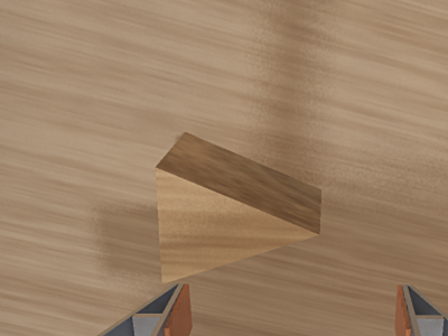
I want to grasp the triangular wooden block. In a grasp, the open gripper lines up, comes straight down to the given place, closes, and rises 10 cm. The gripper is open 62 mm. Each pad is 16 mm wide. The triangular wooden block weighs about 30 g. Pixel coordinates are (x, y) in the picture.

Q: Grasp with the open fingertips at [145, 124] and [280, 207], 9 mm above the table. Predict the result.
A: A finger hits the triangular wooden block on the way in.
